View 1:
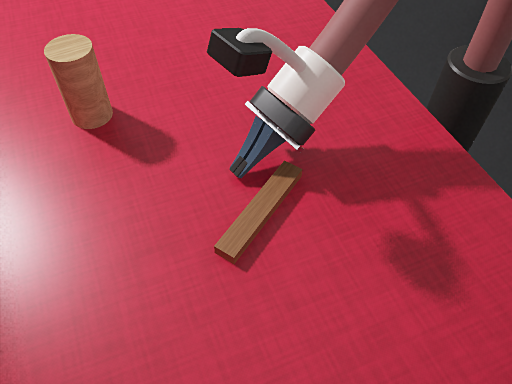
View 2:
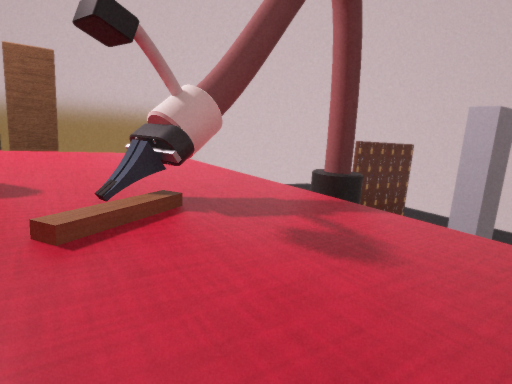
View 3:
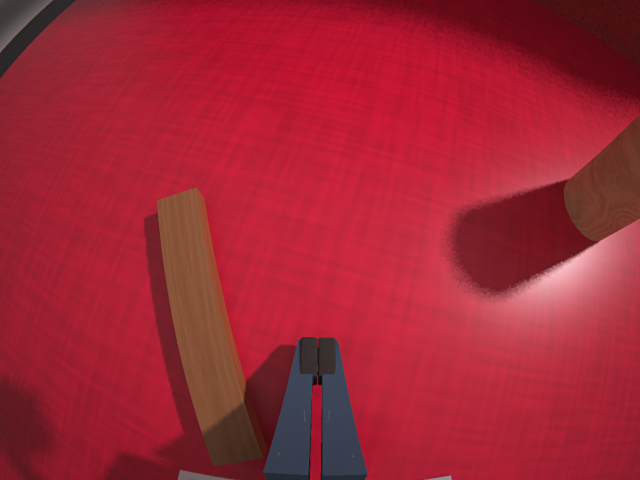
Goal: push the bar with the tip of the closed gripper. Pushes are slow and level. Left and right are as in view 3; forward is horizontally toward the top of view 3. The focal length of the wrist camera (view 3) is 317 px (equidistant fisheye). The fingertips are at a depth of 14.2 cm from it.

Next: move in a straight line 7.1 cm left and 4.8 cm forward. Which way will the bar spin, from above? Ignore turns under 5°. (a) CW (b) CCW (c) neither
b

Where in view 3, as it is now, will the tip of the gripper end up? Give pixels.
[185, 245]
